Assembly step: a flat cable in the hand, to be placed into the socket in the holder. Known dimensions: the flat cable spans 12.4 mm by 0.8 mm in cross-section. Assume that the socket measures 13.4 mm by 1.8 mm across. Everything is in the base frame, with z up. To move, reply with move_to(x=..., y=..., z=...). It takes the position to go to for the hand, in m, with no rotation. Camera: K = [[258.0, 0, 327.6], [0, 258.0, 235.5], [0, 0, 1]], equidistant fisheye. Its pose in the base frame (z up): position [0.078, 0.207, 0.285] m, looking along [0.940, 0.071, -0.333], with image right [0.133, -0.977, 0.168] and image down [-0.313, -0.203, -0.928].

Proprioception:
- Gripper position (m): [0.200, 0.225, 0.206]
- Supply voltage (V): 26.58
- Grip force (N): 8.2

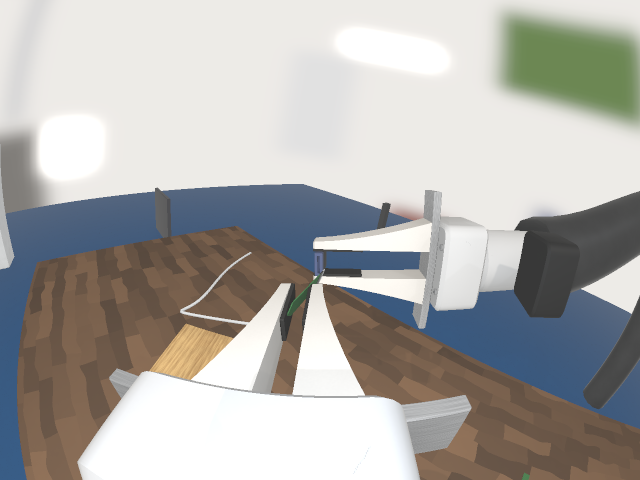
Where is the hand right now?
[0.200, 0.225, 0.206]
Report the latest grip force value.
8.2 N
